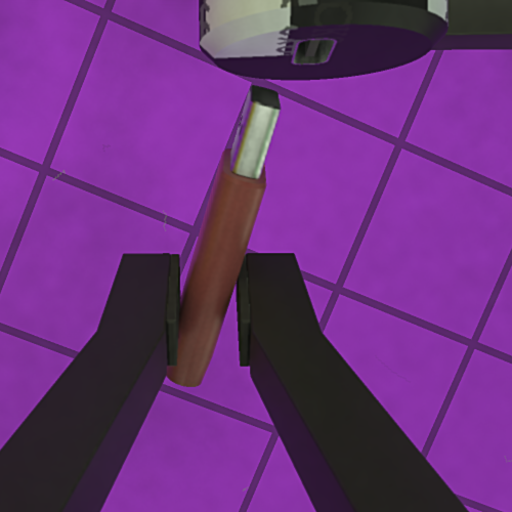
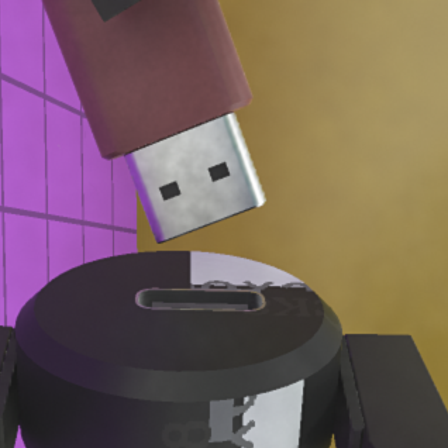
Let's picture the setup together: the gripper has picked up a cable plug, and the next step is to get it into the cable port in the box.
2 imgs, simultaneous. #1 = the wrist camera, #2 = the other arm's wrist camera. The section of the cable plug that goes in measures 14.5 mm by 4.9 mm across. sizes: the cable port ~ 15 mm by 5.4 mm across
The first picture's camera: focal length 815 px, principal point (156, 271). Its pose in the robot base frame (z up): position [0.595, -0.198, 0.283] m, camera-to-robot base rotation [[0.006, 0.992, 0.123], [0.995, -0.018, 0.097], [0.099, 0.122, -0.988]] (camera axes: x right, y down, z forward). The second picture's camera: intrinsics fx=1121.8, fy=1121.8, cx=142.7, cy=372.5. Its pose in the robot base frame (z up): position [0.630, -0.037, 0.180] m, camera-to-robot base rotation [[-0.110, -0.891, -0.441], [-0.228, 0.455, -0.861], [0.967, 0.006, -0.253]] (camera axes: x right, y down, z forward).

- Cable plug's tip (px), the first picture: (265, 95)
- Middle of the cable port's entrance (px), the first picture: (313, 52)
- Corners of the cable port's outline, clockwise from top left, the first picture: (299, 39), (336, 38), (324, 63), (292, 64)
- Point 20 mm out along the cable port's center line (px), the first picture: (315, 176)
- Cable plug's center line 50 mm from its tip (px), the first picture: (186, 358)
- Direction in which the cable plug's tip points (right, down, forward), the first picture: [0.24, -0.88, -0.41]
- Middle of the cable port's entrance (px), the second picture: (200, 299)
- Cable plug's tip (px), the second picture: (212, 223)
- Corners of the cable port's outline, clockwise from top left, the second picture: (139, 289), (260, 292), (263, 310), (137, 307)
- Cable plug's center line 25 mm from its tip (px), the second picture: (140, 29)
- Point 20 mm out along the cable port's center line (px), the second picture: (205, 138)
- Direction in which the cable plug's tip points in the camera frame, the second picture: [0.36, 0.92, 0.14]
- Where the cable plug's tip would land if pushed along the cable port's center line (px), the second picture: (210, 275)
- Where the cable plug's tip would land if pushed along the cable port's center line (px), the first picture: (264, 52)
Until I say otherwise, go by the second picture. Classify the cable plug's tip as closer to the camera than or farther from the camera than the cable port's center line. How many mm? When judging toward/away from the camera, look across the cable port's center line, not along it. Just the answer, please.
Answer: Farther, 8 mm
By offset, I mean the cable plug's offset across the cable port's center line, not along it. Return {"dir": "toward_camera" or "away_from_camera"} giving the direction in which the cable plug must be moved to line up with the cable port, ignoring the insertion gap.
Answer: {"dir": "toward_camera"}
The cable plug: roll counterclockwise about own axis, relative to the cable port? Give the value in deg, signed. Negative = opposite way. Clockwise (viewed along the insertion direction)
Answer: -2
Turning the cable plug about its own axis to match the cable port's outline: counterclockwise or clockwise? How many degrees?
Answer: Counterclockwise, 2 degrees
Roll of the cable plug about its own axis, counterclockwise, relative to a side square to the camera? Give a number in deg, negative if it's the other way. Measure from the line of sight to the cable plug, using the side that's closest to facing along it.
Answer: -5
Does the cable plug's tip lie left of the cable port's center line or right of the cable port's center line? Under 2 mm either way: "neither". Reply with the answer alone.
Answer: neither
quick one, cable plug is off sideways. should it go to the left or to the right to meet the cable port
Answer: to the left
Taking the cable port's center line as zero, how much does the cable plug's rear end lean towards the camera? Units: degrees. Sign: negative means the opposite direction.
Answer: -18
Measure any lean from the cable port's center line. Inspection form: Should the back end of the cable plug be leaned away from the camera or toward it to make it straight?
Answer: The back end should be leaned 18° toward the camera.
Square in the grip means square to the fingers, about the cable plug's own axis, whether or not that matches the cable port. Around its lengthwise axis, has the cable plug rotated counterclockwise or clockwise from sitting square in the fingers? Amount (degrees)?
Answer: Counterclockwise, 2 degrees
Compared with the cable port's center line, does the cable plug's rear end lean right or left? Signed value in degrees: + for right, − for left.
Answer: -23
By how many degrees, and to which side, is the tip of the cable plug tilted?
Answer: 23° to the right
